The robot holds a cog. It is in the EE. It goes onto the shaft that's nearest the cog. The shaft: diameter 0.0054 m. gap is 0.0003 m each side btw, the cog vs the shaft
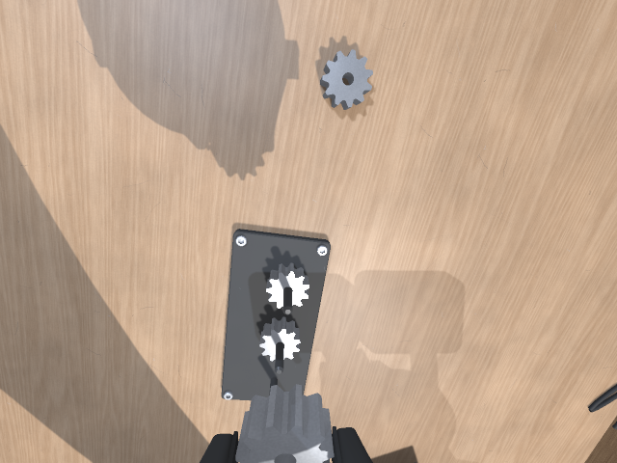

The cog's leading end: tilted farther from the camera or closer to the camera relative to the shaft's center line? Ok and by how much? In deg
0 degrees
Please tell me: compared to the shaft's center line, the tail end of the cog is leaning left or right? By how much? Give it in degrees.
2 degrees left
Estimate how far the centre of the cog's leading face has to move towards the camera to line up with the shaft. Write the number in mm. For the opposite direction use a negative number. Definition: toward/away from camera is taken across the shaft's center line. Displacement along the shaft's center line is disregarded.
-4.6
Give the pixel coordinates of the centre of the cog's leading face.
(287, 417)
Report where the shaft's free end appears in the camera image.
(287, 311)
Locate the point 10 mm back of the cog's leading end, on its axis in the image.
(285, 448)
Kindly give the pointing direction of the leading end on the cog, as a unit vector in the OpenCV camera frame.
[-0.05, -0.32, 0.95]
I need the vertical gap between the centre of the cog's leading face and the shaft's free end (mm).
67.8
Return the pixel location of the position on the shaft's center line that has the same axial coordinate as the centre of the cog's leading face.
(287, 427)
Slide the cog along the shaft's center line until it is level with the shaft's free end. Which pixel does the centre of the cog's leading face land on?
(288, 304)
